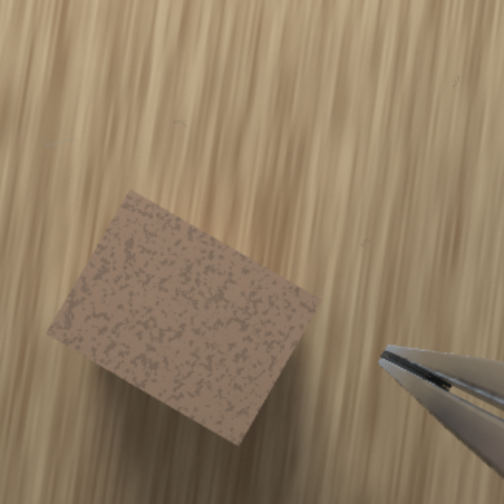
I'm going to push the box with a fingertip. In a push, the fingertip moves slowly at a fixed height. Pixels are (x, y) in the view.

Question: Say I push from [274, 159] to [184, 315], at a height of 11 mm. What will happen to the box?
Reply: It slides along with almost no turn.
